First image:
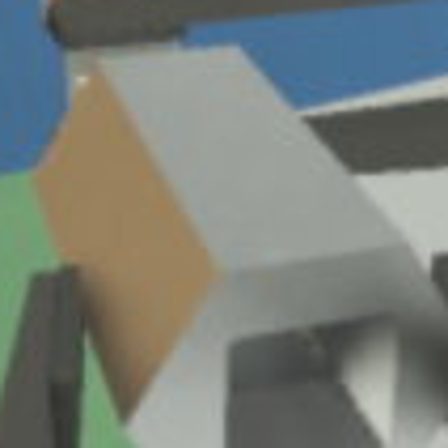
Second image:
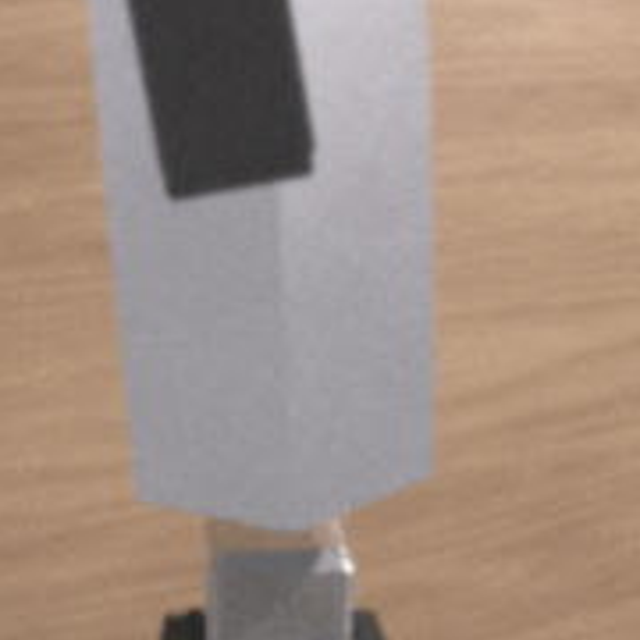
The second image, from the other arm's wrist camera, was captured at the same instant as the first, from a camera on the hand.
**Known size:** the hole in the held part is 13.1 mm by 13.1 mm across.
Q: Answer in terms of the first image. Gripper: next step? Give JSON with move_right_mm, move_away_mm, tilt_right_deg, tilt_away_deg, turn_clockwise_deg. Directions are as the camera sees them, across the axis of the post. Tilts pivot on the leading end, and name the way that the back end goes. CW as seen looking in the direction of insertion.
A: {"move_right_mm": -2.7, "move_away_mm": -0.8, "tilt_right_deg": -7, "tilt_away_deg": -6, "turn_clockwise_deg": 0}
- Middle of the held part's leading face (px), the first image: [167, 164]
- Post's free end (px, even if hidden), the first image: [134, 136]
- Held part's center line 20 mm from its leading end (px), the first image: [224, 258]
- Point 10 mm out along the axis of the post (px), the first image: [141, 170]
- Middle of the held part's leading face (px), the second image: [279, 454]
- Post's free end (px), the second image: [277, 529]
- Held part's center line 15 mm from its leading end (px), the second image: [270, 289]
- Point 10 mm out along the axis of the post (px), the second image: [279, 424]
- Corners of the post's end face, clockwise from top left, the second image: [217, 509], [328, 508], [343, 550], [221, 552]
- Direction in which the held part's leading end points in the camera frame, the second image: [0.08, 0.96, 0.27]
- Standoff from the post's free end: 8.1 mm
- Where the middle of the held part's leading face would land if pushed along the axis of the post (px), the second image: [277, 541]
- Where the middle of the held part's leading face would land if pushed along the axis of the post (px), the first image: [160, 137]
